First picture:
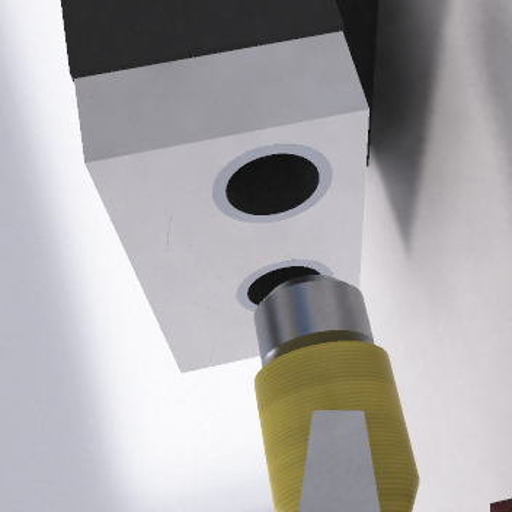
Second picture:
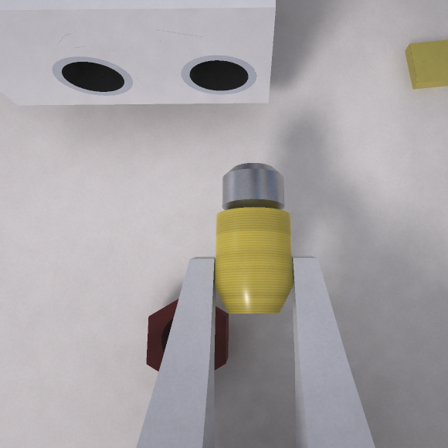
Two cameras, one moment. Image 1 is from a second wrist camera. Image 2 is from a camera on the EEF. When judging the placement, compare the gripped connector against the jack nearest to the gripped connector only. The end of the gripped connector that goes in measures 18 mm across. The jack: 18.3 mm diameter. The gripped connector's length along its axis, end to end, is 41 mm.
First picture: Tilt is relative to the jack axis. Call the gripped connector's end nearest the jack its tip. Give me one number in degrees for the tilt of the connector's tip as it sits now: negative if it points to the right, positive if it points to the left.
-3°

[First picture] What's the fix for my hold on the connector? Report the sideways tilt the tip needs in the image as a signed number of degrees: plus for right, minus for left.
-3°

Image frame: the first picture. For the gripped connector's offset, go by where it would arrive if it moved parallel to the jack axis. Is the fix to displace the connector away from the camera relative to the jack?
Yes

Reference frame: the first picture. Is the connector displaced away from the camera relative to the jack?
No
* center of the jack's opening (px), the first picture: (273, 185)
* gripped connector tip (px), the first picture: (306, 295)
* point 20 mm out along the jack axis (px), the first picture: (295, 273)
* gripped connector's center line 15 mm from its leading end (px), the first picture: (323, 378)
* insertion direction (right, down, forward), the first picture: [-0.24, -0.87, 0.43]
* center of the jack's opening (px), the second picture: (219, 76)
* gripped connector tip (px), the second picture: (253, 170)
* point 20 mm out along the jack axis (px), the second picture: (218, 136)
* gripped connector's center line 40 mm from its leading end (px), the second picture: (254, 310)
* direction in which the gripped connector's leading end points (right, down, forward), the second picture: [-0.01, -0.96, 0.26]
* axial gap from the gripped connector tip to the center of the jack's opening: 30.7 mm
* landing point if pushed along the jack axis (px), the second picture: (252, 76)
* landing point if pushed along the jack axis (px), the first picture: (268, 150)
